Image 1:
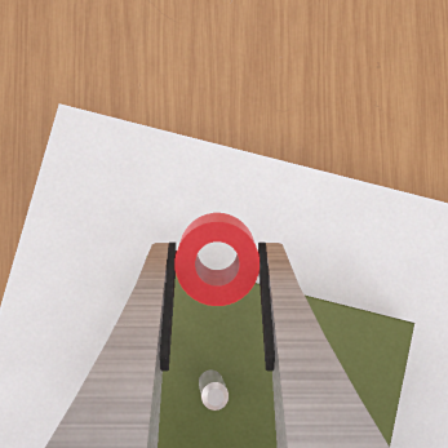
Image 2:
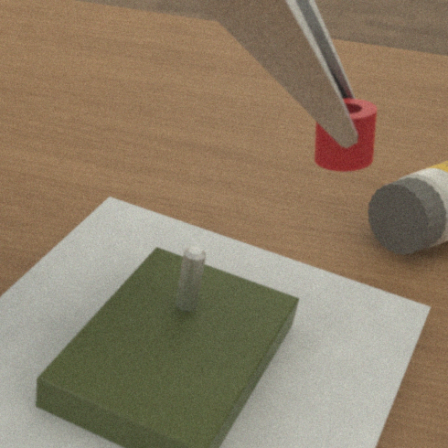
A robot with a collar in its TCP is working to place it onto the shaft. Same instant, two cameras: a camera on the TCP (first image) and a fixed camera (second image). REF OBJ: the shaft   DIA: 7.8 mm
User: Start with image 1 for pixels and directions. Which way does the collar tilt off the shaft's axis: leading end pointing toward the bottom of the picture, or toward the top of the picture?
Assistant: Up
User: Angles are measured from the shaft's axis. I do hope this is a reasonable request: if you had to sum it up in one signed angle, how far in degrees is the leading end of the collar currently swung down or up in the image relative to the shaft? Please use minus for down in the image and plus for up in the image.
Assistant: +10°
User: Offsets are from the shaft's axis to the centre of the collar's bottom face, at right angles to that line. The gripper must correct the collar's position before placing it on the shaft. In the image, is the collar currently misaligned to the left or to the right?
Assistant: To the left
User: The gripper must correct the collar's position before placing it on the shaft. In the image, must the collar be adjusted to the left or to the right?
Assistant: To the right
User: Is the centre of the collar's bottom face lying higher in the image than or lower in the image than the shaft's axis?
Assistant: Higher
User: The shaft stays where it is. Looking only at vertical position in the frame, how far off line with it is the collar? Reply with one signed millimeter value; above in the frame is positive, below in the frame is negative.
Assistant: +41 mm
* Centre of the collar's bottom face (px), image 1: [217, 250]
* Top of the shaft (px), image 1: [215, 397]
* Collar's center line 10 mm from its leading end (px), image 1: [217, 258]
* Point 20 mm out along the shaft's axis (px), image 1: [220, 412]
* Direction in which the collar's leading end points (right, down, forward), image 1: [0.00, -0.05, 1.00]
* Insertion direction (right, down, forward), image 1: [-0.06, 0.14, 0.99]
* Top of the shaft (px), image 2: [195, 250]
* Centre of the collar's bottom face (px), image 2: [343, 160]
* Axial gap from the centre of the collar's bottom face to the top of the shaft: 43 mm
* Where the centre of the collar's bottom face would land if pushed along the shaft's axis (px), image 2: [313, 270]
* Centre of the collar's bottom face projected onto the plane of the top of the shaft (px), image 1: [208, 252]
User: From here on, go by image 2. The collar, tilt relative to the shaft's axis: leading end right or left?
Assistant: Right
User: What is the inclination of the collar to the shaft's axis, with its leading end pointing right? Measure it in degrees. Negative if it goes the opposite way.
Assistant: 10
